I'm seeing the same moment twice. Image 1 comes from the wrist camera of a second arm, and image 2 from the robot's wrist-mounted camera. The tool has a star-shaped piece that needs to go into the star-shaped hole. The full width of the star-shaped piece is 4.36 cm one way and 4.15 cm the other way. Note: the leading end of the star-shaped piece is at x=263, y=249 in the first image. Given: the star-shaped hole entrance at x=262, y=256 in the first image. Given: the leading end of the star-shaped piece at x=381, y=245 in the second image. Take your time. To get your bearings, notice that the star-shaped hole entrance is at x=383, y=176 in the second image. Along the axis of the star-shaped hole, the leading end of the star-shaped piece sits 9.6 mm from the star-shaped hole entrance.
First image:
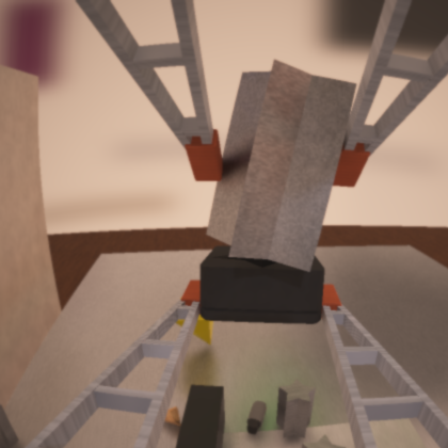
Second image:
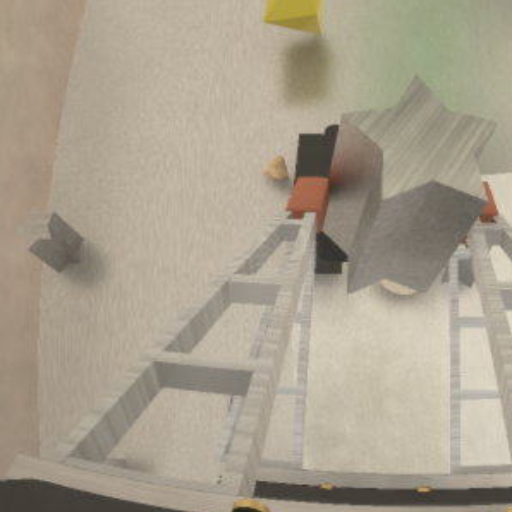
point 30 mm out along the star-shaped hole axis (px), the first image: x=264, y=193
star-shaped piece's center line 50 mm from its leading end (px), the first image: x=295, y=116
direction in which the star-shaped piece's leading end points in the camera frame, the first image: [-0.22, 0.93, 0.28]
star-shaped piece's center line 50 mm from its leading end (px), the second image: x=415, y=167
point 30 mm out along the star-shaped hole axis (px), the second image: x=383, y=125
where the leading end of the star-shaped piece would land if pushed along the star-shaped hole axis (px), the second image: x=381, y=258
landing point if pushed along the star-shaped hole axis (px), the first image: x=262, y=274
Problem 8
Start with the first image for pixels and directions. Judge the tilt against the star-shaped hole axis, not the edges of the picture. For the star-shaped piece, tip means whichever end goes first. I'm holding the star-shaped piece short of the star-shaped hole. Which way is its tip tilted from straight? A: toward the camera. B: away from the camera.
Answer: B
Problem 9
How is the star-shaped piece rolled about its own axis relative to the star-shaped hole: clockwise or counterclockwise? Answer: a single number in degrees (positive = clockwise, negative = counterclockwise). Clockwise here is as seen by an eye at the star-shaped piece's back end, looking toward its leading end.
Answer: 29
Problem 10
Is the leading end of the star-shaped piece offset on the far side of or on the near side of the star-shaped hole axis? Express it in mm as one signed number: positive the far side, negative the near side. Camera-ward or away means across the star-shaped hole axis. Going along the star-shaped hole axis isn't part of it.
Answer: -38.0
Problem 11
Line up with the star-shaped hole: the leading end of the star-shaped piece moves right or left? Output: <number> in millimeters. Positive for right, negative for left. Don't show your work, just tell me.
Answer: -0.3
